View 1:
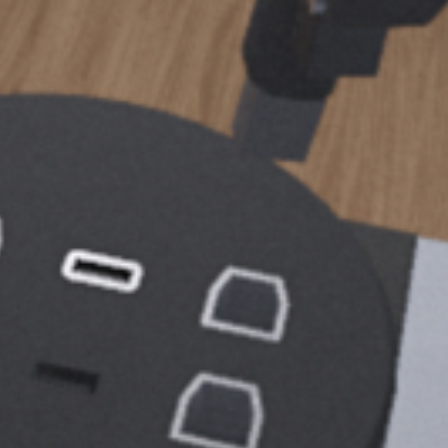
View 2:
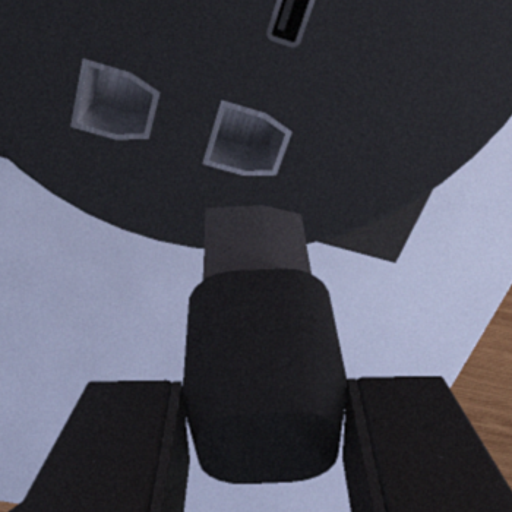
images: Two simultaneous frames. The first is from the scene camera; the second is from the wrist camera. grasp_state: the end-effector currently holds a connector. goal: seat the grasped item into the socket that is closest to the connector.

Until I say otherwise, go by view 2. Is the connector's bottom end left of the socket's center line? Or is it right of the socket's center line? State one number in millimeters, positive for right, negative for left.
0.4

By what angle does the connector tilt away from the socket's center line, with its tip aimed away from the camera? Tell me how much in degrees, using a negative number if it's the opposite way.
-8.7

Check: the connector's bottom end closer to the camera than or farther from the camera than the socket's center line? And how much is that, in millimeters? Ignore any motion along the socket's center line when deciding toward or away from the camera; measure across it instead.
closer, 1.2 mm

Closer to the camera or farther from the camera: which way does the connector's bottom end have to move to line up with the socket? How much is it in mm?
farther, 1.2 mm

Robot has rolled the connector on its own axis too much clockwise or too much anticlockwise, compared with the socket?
anticlockwise

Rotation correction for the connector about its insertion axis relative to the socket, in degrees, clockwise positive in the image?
+19.1

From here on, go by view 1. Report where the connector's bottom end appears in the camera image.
[264, 135]

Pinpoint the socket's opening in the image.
[247, 302]

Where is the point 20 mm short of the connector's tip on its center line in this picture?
[293, 48]

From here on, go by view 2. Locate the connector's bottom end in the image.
[254, 238]

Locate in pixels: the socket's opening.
[248, 143]

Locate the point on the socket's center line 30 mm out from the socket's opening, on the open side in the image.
[250, 207]

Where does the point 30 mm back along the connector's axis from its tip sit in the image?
[265, 412]

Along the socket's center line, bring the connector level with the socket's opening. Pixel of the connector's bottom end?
[249, 138]

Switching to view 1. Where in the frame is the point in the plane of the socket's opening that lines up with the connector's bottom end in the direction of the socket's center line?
[241, 301]

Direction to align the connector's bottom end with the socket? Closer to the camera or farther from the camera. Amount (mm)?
0.0 mm
